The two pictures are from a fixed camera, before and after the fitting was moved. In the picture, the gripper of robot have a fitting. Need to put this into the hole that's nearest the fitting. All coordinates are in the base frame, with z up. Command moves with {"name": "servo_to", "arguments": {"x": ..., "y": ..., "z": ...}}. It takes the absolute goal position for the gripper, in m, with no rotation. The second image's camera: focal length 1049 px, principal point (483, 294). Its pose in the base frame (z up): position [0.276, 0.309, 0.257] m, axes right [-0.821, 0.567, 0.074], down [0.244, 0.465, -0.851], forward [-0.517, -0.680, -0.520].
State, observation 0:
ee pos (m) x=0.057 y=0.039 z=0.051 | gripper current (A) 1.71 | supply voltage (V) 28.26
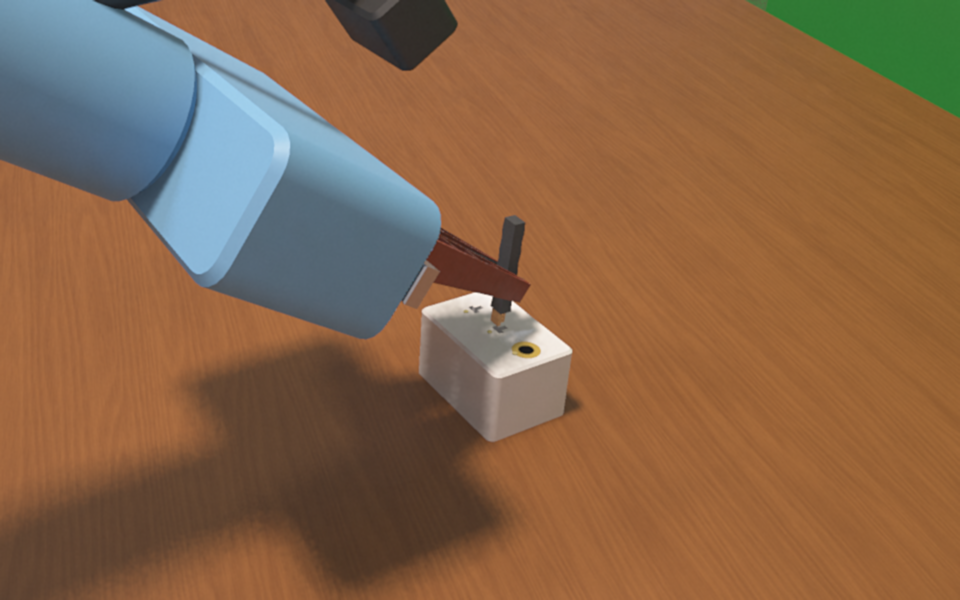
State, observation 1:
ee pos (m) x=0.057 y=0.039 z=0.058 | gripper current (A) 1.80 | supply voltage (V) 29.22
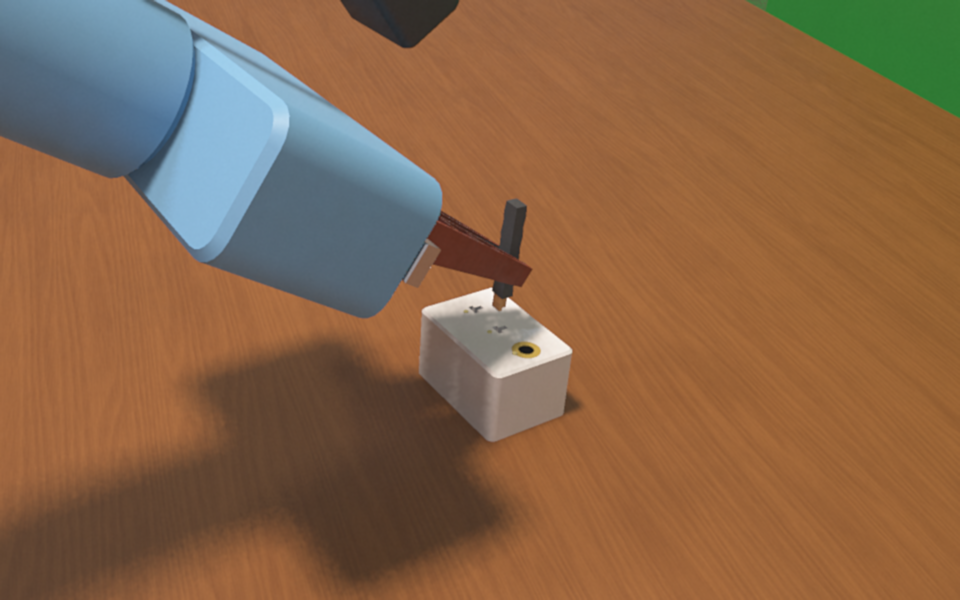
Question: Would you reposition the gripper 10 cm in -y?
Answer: {"name": "servo_to", "arguments": {"x": 0.057, "y": -0.061, "z": 0.058}}
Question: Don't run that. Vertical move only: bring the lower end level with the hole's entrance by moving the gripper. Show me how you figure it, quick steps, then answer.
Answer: Now at x=0.057 y=0.039 z=0.058
Move by x=0.000 y=0.000 z=-0.010
x: 0.057 + 0.000 = 0.057
y: 0.039 + 0.000 = 0.039
z: 0.058 - 0.010 = 0.048
=> {"name": "servo_to", "arguments": {"x": 0.057, "y": 0.039, "z": 0.048}}
